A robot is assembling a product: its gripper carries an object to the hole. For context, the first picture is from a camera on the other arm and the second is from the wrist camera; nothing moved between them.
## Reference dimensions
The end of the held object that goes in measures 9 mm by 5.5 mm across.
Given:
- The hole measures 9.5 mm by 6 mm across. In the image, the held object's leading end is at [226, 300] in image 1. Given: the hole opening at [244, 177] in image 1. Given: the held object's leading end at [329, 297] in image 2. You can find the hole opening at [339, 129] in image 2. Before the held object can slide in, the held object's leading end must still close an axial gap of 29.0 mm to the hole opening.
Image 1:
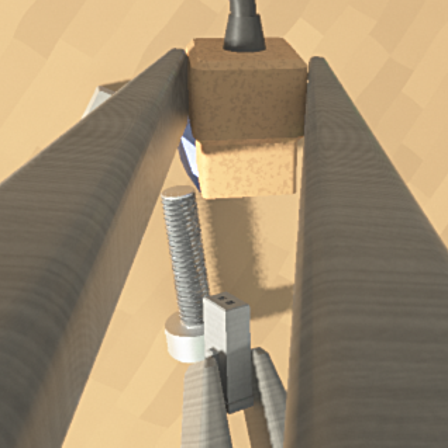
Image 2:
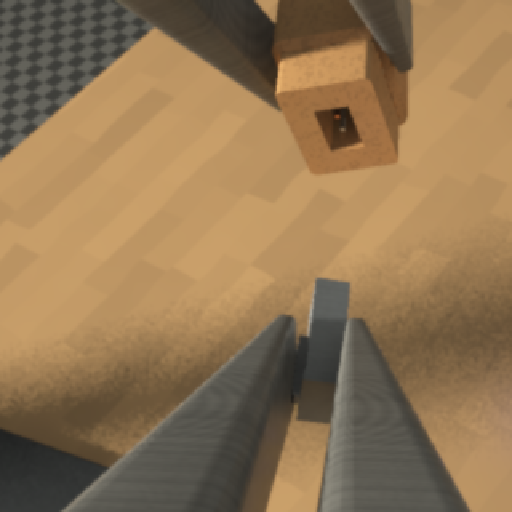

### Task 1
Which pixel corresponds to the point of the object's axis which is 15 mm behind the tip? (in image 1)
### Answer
[228, 370]
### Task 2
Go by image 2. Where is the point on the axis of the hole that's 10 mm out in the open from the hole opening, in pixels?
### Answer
[336, 173]
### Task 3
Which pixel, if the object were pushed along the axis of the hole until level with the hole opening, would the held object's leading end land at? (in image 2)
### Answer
[338, 165]
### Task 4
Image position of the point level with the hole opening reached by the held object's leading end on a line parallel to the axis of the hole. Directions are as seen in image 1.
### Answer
[225, 163]
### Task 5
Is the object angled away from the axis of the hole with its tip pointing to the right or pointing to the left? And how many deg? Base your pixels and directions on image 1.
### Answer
2° left
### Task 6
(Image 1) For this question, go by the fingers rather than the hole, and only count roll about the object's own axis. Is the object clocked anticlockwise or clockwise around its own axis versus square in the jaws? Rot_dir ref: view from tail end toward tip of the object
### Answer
clockwise
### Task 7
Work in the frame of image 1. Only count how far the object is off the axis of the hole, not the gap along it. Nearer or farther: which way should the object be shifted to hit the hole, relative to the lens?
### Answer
Nearer
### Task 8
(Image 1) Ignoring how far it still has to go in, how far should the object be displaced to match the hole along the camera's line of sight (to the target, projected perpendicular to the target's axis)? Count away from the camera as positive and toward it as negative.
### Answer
-8 mm
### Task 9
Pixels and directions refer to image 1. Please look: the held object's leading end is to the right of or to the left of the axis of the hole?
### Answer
left
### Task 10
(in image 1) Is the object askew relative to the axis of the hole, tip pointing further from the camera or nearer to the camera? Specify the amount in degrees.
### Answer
6° further
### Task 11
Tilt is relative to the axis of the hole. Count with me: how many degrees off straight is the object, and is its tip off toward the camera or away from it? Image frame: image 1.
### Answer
6 degrees, away from the camera.
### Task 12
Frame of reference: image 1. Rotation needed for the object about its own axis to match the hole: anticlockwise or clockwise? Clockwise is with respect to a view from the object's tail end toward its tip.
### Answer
anticlockwise
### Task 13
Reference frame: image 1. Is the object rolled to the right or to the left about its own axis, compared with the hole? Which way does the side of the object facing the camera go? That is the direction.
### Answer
right
